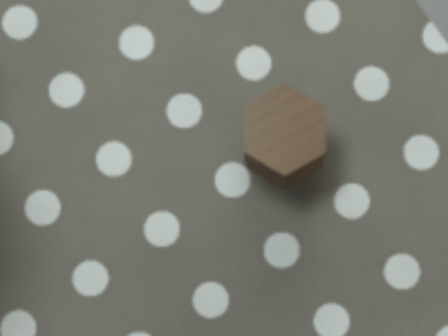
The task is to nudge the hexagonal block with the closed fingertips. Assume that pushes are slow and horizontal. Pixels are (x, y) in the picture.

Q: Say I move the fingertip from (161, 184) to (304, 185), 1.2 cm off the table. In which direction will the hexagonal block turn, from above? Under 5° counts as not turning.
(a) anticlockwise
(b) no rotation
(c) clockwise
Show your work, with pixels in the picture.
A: In the picture, it goes mostly right.
The center of mass is at (284, 137).
The push's line passes below the center of mass.
Pushing right, below the center of mass, turns it counterclockwise.
Answer: a
